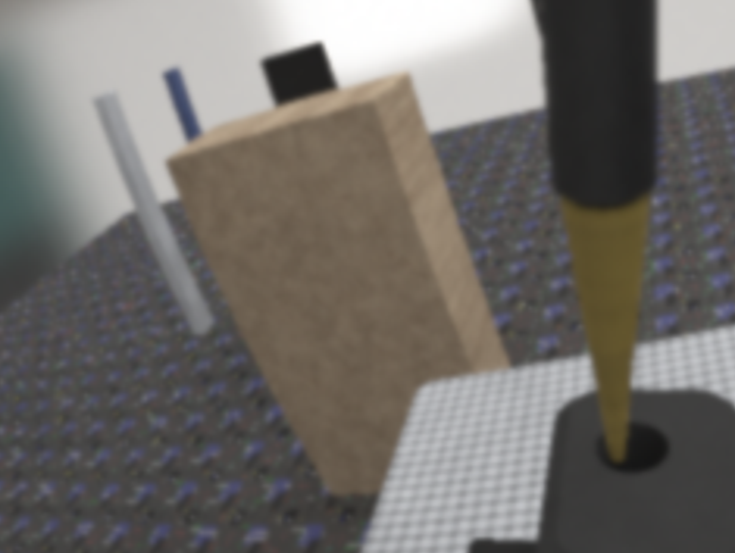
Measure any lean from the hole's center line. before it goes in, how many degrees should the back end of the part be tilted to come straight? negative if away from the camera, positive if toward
-4.5°

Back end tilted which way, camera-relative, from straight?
Toward the camera.

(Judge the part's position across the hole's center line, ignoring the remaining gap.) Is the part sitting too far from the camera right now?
No

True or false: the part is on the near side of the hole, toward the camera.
True

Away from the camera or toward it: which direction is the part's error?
Toward the camera.

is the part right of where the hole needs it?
no

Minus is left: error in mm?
-1 mm

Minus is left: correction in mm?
1 mm
